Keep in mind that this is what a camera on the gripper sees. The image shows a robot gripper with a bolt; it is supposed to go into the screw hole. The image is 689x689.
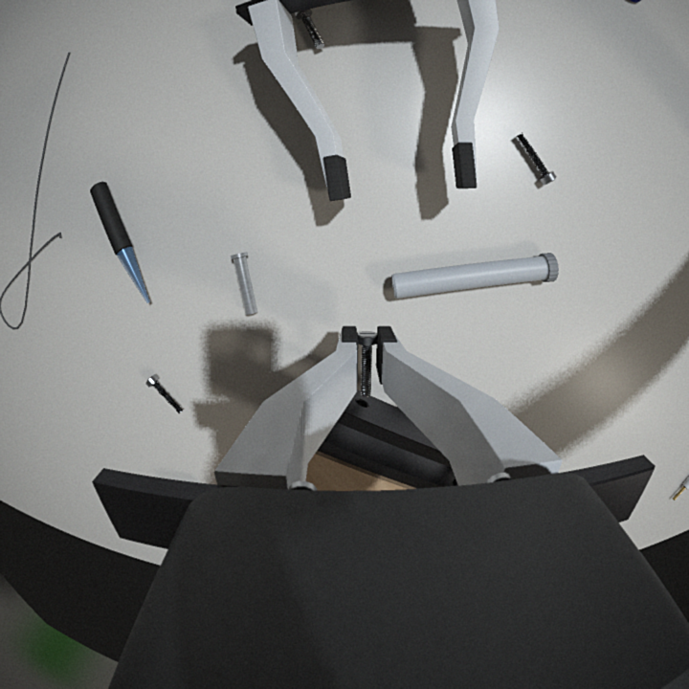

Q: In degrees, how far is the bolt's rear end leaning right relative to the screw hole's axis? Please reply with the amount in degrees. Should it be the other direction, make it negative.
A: -23.9
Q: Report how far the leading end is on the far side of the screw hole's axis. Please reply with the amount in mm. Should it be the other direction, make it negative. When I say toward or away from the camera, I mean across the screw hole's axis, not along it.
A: 2
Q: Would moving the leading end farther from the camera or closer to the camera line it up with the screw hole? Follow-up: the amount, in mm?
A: Closer, 2 mm
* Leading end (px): [365, 394]
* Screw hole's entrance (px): [362, 403]
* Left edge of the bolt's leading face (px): [360, 393]
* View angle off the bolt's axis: 63.1 deg
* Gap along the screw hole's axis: 4 mm
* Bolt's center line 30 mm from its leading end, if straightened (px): [395, 340]
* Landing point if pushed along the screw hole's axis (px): [362, 400]
